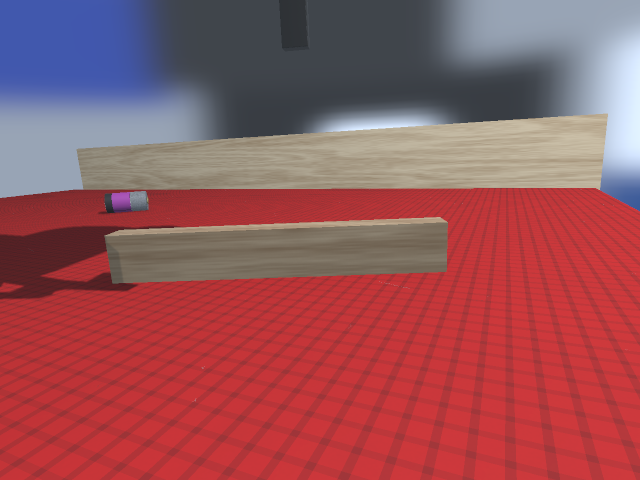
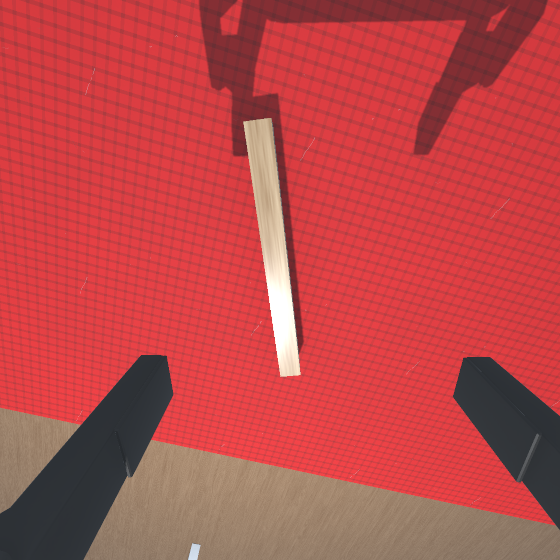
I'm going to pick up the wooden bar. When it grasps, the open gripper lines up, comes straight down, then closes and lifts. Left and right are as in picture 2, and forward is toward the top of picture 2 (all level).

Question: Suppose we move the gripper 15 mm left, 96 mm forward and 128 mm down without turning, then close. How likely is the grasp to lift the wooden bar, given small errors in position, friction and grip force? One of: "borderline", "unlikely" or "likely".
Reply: likely
